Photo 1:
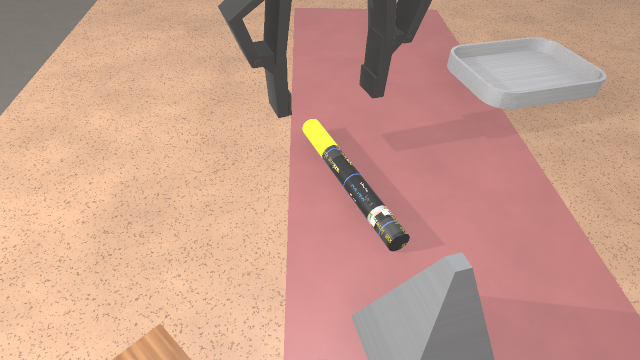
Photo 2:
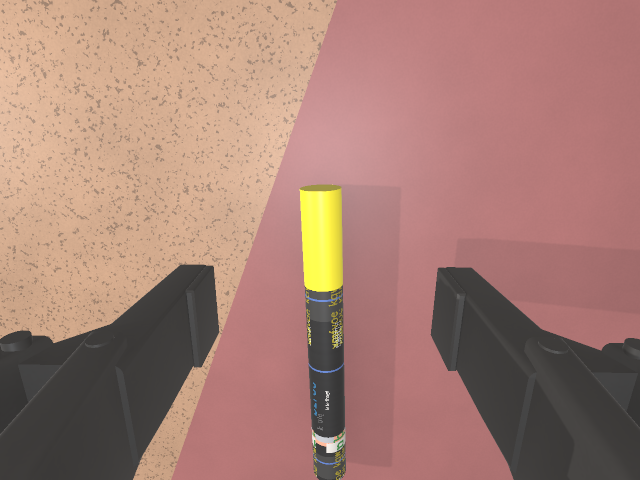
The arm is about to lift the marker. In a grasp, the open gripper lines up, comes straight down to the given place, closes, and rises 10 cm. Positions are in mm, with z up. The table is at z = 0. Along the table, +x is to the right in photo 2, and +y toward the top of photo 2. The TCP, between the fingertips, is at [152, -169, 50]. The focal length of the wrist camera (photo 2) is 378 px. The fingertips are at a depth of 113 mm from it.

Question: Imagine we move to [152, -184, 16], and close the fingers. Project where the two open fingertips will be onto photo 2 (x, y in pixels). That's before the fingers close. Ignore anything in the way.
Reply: [244, 293] and [407, 295]

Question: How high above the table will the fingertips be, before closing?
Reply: 16 mm

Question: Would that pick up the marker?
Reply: No.
